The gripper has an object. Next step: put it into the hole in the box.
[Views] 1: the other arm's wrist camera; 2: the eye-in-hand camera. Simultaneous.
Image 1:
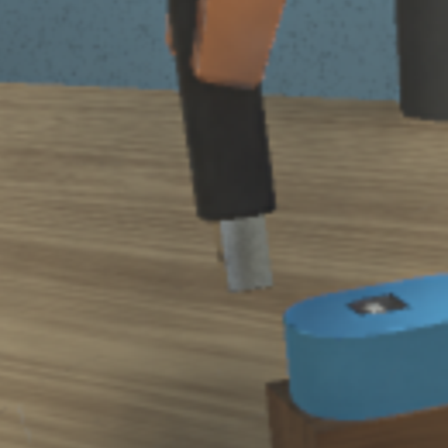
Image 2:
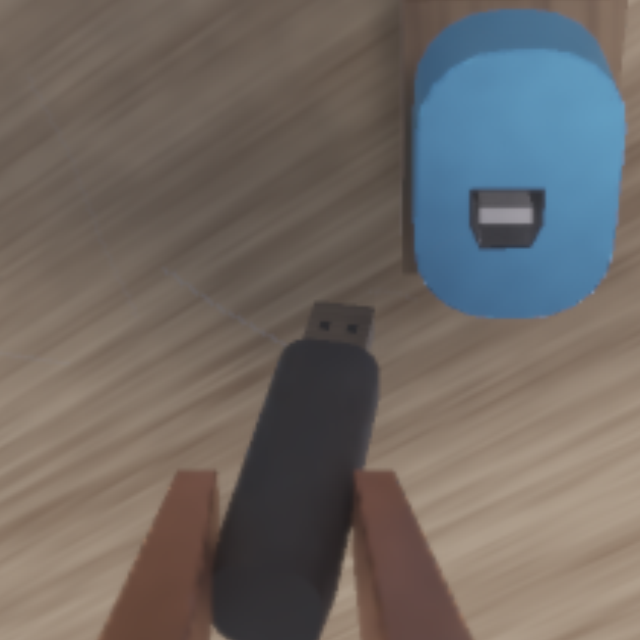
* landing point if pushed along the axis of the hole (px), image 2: (344, 323)

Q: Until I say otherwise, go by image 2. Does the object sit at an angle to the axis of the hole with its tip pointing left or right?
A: right

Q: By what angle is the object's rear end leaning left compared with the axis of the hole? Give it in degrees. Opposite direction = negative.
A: 7
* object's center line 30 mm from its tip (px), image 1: (221, 102)
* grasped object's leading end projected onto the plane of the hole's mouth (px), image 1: (247, 291)
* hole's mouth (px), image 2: (506, 218)
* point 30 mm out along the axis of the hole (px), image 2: (530, 359)
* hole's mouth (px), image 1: (376, 305)
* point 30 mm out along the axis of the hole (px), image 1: (363, 113)

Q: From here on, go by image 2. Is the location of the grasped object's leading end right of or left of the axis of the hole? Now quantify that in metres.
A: left, 0.0215 m

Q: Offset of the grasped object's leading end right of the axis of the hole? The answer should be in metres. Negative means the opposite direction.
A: -0.0215
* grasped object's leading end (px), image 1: (246, 287)
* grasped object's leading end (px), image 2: (344, 326)

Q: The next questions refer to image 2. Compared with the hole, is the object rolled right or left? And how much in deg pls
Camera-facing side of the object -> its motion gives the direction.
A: right, 2 degrees

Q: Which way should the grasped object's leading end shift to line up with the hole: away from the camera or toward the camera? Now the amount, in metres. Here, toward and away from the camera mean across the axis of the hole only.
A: toward, 0.0146 m
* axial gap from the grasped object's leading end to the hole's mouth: 0.0006 m

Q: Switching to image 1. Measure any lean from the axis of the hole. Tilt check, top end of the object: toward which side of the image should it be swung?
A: Right

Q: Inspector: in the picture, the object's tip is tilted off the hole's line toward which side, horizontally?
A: Right

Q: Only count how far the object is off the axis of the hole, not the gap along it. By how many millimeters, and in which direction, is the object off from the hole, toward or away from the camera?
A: 15.1 mm away from the camera
